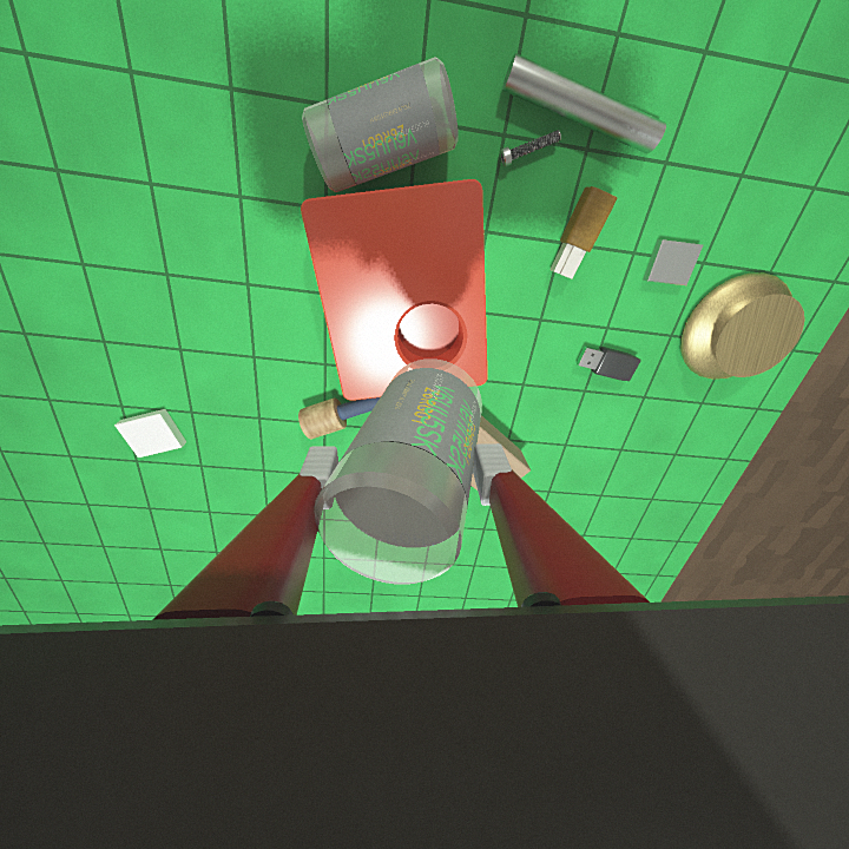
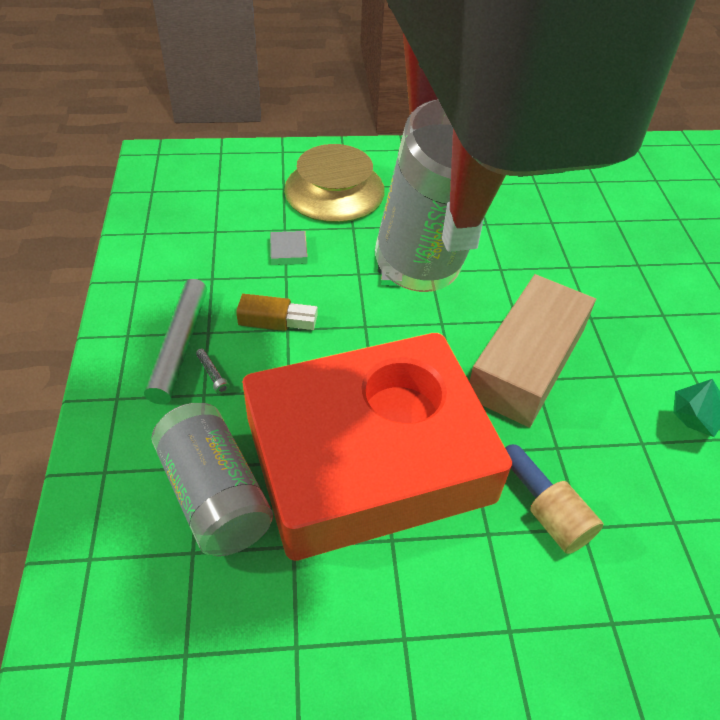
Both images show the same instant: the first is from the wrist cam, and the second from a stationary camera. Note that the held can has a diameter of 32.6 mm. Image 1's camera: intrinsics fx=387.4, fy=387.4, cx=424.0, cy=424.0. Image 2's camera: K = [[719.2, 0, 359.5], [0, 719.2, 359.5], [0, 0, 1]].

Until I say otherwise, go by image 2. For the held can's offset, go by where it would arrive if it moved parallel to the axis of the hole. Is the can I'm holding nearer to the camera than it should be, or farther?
It's nearer than it should be.
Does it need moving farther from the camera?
Yes.
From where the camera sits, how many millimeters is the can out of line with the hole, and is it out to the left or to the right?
1.3 mm, to the left
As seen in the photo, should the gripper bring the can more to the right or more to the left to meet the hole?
It should bring it more to the right.
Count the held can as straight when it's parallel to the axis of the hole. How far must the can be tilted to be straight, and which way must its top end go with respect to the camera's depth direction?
12 degrees, top end away from the camera
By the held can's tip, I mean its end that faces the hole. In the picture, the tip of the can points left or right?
left
